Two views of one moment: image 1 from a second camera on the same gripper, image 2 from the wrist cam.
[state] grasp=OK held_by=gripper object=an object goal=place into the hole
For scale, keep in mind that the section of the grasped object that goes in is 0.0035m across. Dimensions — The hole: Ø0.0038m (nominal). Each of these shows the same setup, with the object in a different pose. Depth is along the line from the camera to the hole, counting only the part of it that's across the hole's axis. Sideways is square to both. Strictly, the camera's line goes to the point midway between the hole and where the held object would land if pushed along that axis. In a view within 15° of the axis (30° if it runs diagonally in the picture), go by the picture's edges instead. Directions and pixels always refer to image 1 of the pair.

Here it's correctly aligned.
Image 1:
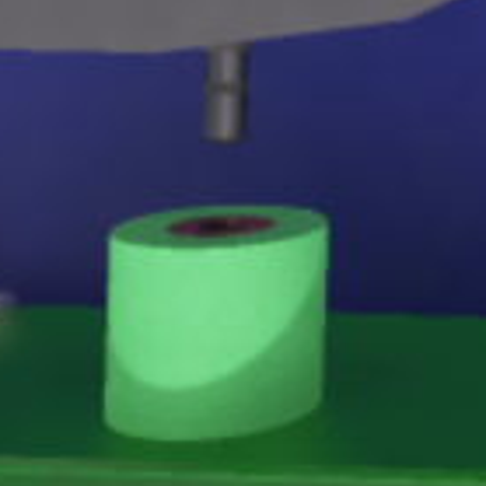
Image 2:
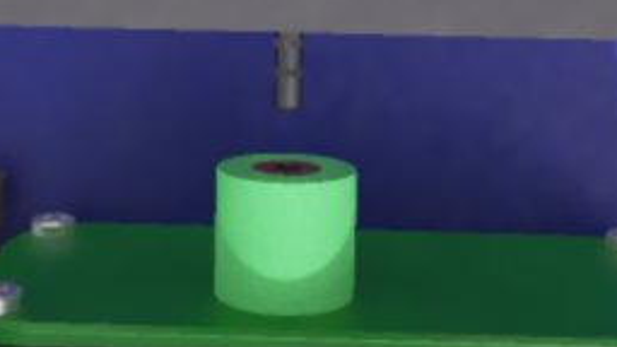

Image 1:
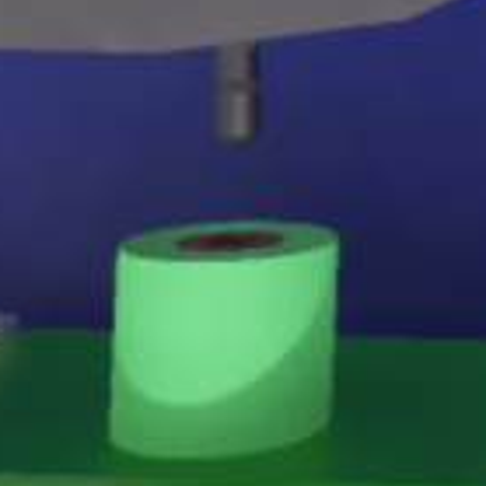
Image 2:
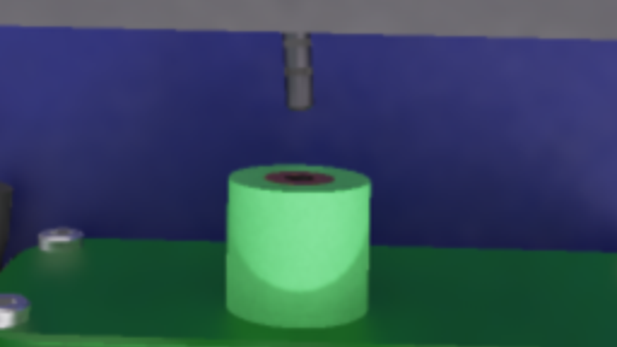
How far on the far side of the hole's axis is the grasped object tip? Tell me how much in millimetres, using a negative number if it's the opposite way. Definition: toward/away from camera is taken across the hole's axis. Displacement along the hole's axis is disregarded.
1
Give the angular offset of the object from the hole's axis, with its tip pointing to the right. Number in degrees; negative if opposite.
4
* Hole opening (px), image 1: (230, 241)
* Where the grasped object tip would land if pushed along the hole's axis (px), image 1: (234, 239)

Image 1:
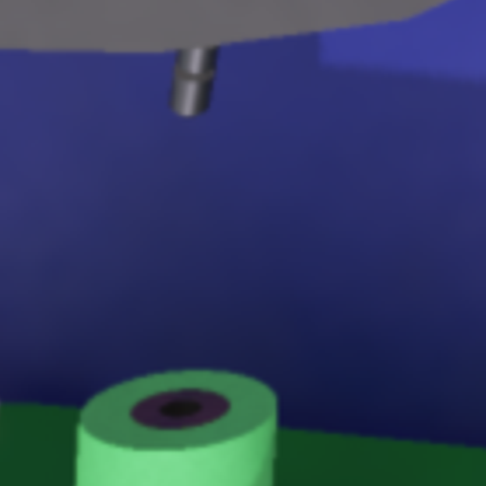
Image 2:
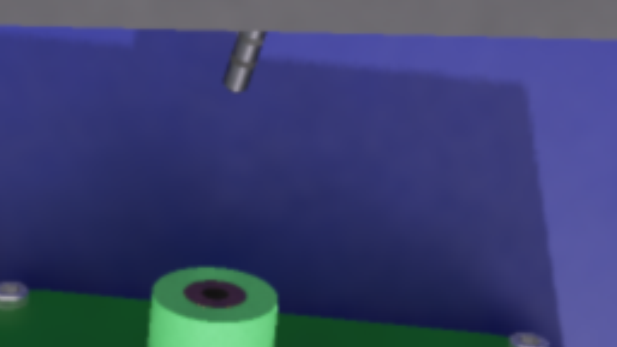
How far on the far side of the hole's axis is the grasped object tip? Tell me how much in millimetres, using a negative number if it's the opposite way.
-2
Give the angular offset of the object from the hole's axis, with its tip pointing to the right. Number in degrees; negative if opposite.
-4
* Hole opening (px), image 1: (180, 409)
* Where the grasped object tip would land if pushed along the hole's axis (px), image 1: (169, 421)

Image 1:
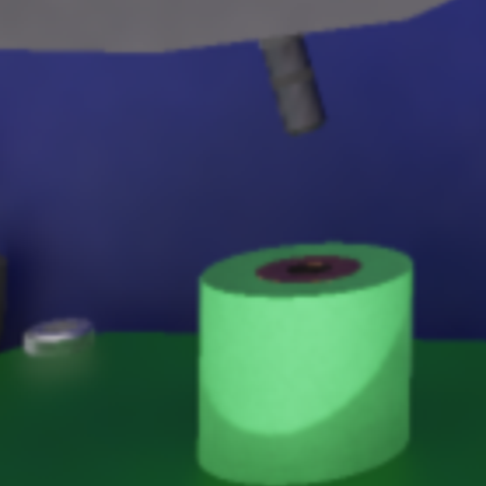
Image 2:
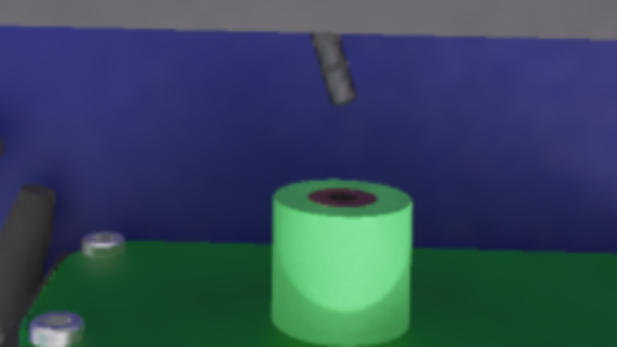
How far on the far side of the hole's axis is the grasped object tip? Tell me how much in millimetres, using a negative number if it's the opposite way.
-1
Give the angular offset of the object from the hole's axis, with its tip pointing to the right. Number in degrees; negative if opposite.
16
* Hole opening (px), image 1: (309, 269)
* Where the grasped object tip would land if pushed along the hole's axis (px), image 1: (304, 272)
